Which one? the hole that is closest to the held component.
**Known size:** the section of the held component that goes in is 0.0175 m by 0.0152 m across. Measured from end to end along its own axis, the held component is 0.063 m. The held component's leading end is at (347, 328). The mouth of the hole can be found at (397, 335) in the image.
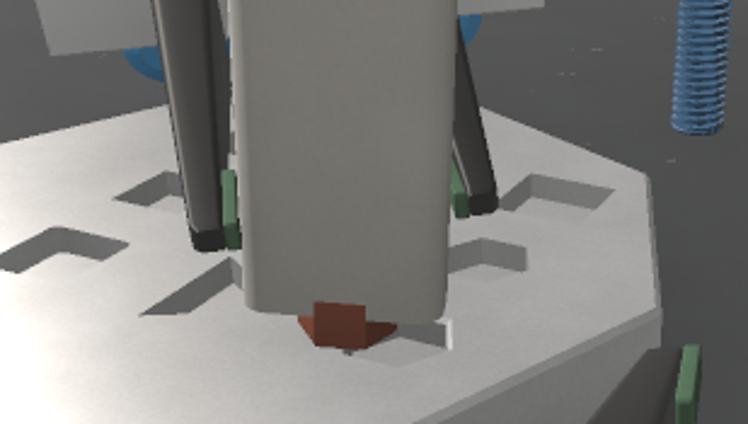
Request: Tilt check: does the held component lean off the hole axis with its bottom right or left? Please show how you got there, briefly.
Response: Bottom at (347, 328)
50 mm back along its center line: (345, 52)
If it were straight, that would be at (324, 52)
The difference has a component of 20.9 px right
At about 6.49 px/mm, that's 20.9 / 6.49 = 3.2 mm
Its upper end leans asin(3.2 / 50) = 4° that way, so its bottom points left
Final answer: left
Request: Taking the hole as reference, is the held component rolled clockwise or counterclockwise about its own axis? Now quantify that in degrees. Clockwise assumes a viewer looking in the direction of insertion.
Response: 23° counterclockwise
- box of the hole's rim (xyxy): [347, 310, 447, 363]
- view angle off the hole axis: 60°
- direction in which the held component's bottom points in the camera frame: [-0.10, 0.87, 0.48]
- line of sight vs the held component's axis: 61°
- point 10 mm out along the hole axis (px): (394, 286)
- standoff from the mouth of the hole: 2.2 mm
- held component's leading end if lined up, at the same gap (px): (397, 325)
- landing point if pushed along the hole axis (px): (348, 339)
